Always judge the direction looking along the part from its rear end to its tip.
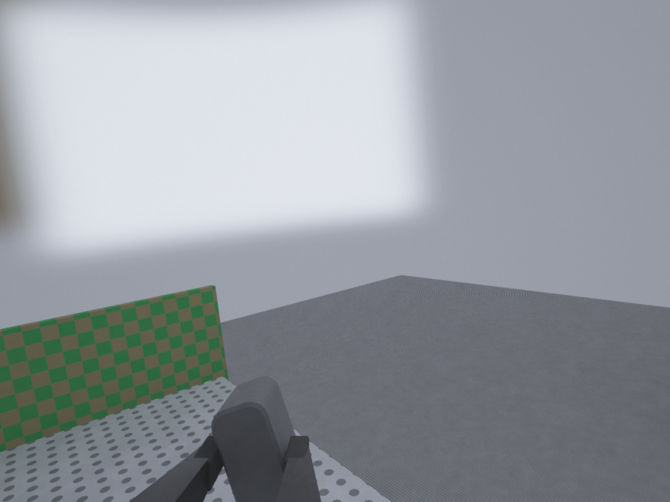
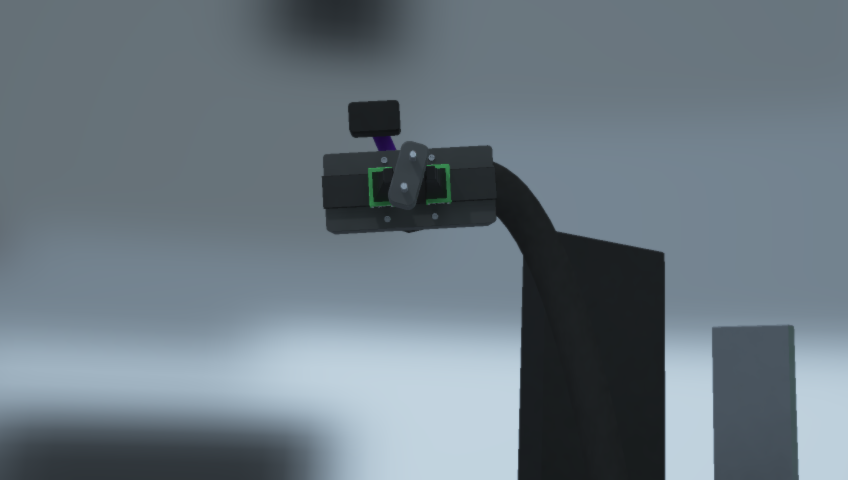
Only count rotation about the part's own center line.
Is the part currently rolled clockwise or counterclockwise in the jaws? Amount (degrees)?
Counterclockwise, 18.9°

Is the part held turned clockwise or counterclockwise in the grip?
Counterclockwise
